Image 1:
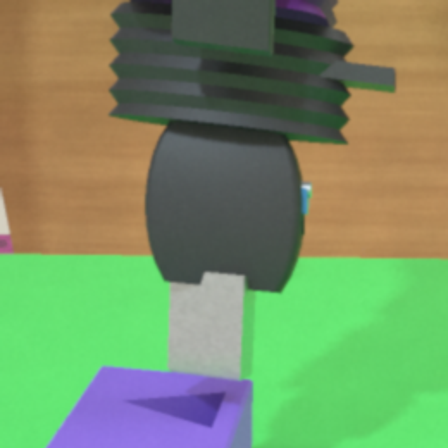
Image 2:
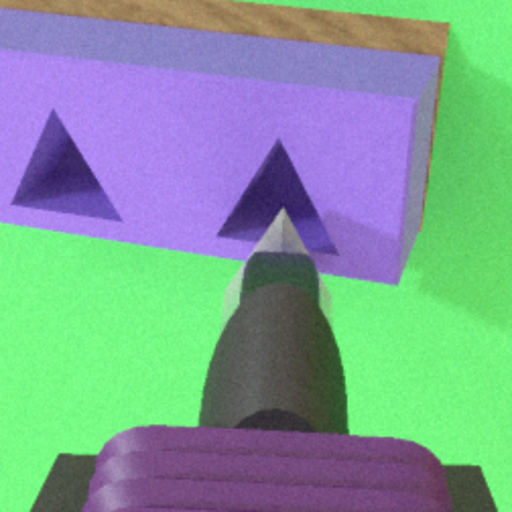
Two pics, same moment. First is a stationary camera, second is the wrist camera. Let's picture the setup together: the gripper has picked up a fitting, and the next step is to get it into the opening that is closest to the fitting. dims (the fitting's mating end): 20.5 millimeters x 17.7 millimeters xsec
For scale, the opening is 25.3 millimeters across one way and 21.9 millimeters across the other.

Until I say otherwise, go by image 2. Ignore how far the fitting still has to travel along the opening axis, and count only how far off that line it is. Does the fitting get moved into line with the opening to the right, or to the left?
left
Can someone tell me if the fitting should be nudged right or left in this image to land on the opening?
It should be nudged left.
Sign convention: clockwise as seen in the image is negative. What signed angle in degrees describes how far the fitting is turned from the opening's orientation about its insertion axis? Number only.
-2
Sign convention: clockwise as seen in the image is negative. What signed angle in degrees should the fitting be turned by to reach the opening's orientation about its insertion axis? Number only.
2
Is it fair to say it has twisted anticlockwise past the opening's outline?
No
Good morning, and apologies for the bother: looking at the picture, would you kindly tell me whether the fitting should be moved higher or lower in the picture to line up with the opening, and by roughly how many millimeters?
Higher, by 7.1 mm
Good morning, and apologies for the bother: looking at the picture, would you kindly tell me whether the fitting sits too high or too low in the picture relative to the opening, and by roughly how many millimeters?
Too low, by 7.1 mm
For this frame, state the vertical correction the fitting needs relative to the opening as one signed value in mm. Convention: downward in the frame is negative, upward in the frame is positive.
+7.1 mm
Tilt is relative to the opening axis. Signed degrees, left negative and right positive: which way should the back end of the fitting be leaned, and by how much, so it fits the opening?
-15°
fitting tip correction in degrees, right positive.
15
